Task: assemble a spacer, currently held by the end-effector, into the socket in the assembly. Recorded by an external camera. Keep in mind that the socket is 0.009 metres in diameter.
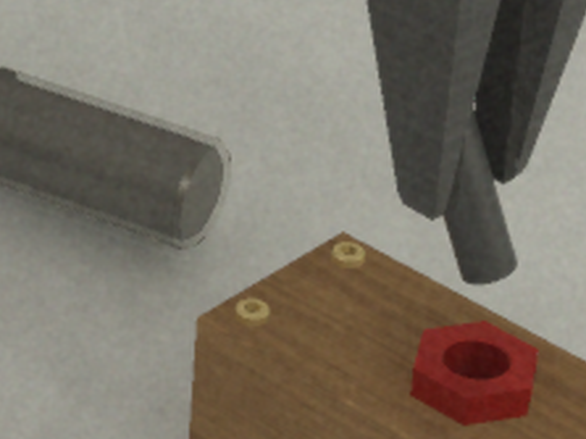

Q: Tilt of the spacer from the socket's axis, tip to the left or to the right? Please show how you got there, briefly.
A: Tip at [489, 269]
10 mm back along its center line: [470, 204]
If it were straight, that would be at [497, 206]
The difference has a component of 27.1 px to the left
At about 7.65 px/mm, that's 27.1 / 7.65 = 3.5 mm
Its rear end leans asin(3.5 / 10) = 20° that way, so its tip points to the right
=> Right

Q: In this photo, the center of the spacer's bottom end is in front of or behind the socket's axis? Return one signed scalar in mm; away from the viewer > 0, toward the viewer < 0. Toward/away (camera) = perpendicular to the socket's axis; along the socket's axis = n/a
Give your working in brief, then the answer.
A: Tip at [489, 269], socket at [476, 358]
Gap along the axis ≈ 14.0 mm
Pushed straight in, it lands at [478, 354]
Its miss has a component of 3.8 px away from the viewer
Scale that way ≈ 4.3 px/mm
Offset = 3.8 / 4.3 = 0.9 mm
=> 0.9
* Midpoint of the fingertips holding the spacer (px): [462, 189]
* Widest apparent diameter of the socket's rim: 67 px
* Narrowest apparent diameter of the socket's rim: 39 px
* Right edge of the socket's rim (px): [509, 363]
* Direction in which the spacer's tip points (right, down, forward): [0.29, 0.88, 0.37]
